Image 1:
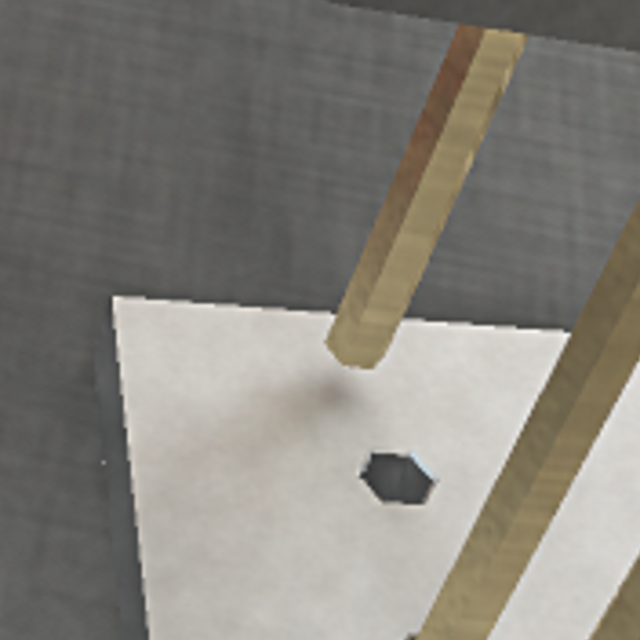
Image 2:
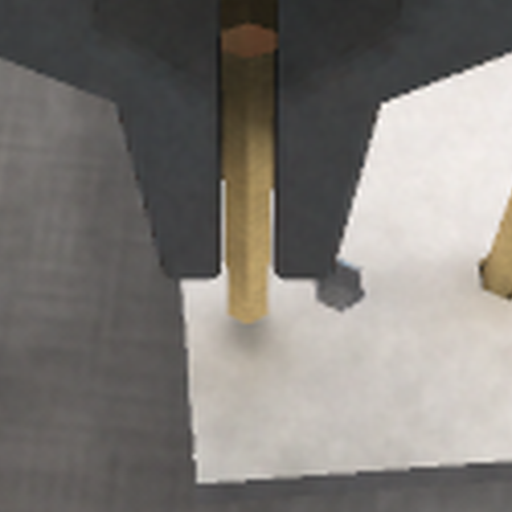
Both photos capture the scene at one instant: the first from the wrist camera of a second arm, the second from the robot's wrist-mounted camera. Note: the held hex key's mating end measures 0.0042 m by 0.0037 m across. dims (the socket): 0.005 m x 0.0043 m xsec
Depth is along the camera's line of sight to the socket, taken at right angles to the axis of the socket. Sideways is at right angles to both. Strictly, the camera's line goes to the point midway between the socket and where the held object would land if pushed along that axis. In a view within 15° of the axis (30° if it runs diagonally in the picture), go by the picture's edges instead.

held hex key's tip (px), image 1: (354, 351)
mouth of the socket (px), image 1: (397, 475)
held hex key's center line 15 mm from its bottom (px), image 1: (427, 182)
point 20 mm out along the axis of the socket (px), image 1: (498, 255)
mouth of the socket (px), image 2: (340, 284)
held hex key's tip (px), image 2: (247, 304)
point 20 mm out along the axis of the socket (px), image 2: (358, 188)
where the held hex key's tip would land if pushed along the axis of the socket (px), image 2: (246, 313)
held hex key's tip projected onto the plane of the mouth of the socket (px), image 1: (344, 373)

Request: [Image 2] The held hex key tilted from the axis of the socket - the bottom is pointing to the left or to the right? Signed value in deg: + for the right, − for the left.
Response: 2

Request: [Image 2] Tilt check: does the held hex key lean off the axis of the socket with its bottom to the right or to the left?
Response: right

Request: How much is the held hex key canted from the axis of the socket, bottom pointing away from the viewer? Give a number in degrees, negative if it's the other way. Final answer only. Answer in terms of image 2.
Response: -1

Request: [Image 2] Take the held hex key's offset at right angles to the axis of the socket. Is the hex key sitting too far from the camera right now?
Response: No
